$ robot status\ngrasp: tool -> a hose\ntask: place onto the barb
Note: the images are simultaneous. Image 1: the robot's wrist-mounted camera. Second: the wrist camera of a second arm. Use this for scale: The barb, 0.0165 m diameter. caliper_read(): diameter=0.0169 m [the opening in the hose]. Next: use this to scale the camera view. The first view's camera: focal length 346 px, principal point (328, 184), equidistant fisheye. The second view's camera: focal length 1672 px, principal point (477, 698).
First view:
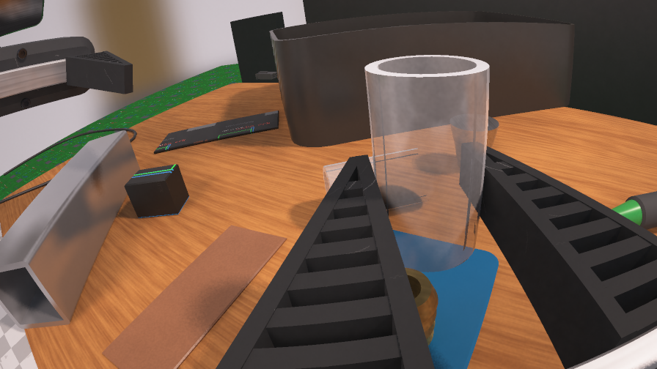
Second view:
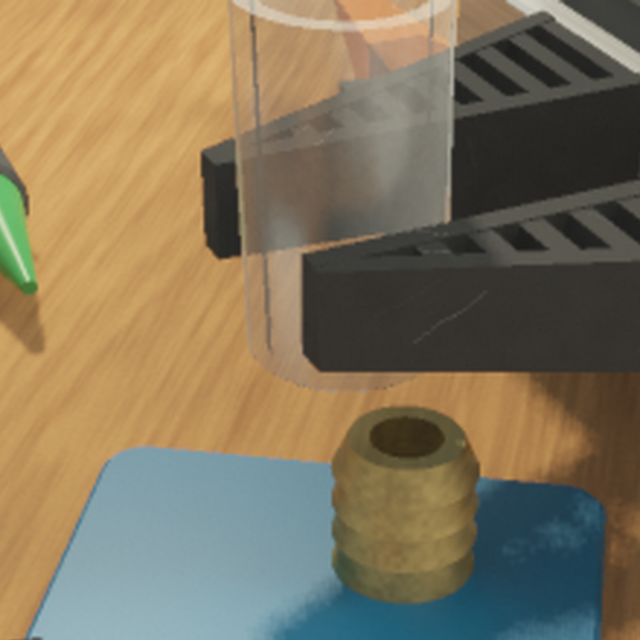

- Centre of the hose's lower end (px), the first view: (427, 239)
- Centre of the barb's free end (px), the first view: (402, 287)
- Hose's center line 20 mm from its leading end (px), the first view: (429, 153)
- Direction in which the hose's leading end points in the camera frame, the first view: [0.13, 0.87, 0.48]
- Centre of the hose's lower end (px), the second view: (347, 340)
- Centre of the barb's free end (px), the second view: (406, 437)
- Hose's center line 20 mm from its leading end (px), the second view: (344, 160)
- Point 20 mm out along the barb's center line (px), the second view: (412, 268)
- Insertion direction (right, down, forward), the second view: [-0.05, 0.75, 0.66]
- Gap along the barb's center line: 9 mm
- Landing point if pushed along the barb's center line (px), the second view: (346, 416)
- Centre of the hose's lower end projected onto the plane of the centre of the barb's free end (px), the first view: (425, 270)

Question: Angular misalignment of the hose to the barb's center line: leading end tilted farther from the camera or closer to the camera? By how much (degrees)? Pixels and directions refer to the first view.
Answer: 1.0° closer

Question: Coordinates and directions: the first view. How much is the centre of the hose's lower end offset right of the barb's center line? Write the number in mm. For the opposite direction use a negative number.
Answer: +5

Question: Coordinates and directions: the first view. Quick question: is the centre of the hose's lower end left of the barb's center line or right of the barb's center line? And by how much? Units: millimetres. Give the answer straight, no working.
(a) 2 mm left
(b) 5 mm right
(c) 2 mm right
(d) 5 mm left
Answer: b

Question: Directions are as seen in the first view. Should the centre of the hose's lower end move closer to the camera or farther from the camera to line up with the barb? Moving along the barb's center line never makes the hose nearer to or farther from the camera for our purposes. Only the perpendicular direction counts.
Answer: Closer

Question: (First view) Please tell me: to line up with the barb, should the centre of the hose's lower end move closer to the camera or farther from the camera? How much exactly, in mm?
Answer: 6 mm closer
